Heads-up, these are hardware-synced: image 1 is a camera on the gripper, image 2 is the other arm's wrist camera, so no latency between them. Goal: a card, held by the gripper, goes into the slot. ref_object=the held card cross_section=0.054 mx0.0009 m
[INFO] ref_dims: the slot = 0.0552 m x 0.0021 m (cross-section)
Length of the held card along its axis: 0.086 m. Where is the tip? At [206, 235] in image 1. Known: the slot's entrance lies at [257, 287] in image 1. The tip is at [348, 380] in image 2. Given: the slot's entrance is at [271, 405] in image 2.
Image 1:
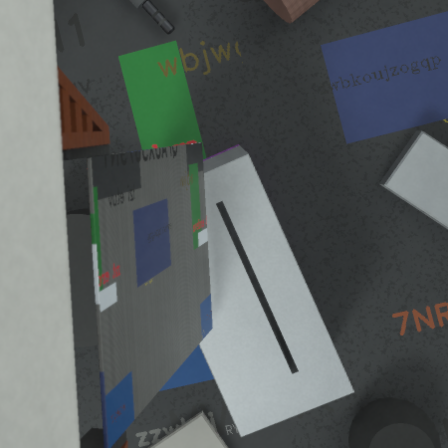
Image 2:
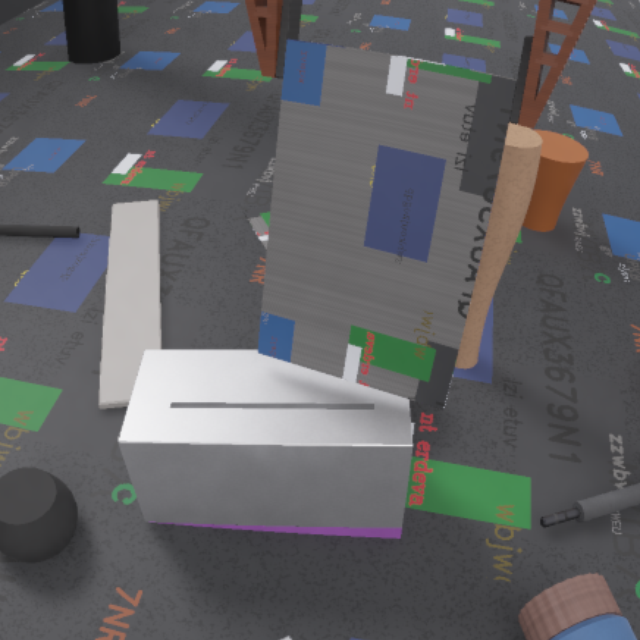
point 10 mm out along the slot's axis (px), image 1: [260, 296]
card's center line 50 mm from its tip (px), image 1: [155, 267]
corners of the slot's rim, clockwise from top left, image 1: [216, 204], [222, 201], [298, 370], [291, 373]
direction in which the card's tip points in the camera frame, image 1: [0.34, -0.03, 0.94]
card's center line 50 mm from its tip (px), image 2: [376, 203]
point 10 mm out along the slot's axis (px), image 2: [268, 378]
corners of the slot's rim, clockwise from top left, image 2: [171, 402], [373, 403], [373, 409], [170, 407]
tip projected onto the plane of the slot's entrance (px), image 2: [348, 387]
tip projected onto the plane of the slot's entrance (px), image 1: [205, 233]
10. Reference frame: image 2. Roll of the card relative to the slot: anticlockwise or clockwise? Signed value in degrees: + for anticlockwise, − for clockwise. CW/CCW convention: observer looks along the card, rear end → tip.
-20.4
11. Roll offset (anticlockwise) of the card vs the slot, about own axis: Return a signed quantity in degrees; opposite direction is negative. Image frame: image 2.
-20.4
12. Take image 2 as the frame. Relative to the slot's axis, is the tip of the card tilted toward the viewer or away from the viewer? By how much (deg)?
toward, 12.5°
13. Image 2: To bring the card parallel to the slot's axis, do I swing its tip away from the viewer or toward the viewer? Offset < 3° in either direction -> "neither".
away
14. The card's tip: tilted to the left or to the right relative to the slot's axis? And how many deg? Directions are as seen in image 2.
left, 8.3°
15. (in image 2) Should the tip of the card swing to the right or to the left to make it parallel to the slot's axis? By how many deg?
right, 8.3°
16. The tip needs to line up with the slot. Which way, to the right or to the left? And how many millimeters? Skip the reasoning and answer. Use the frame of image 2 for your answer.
left, 21.0 mm
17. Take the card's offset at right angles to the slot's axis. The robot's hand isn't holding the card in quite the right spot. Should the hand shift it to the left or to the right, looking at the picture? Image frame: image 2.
It should shift it to the left.
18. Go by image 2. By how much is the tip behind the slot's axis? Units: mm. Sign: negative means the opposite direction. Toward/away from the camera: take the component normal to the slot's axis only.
6.0
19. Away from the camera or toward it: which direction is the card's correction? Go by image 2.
Toward the camera.
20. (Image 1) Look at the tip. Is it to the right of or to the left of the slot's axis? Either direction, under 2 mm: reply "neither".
left
